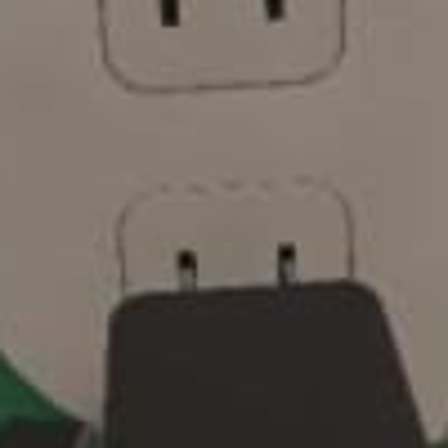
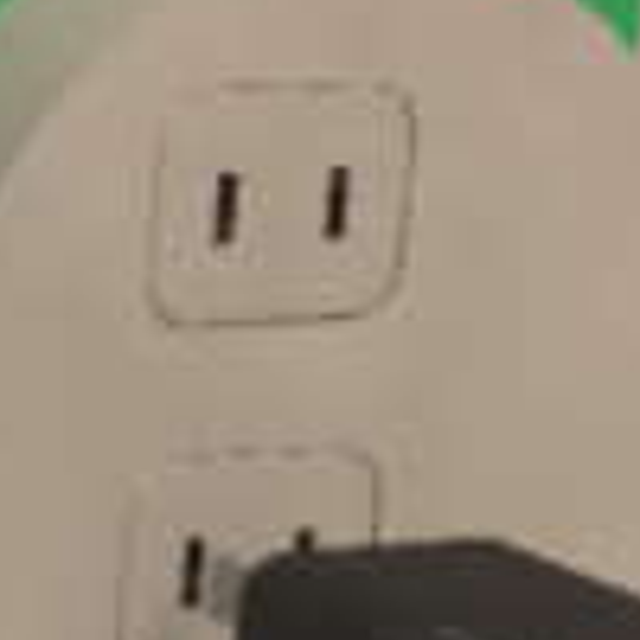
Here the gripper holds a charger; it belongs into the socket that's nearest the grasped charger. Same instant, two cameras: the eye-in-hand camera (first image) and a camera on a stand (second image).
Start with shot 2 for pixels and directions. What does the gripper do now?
It's lined up and straight, so push it straight in.
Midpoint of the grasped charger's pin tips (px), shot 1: (239, 286)
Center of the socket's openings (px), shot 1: (237, 273)
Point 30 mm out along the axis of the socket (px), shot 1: (252, 383)
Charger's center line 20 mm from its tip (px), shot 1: (249, 359)
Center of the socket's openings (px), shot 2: (248, 568)
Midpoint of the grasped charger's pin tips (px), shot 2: (268, 579)
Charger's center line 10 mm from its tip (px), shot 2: (329, 605)
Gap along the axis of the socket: 3.5 mm
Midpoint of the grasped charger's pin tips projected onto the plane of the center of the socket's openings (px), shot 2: (247, 571)
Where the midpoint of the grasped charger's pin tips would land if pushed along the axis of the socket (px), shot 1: (237, 275)
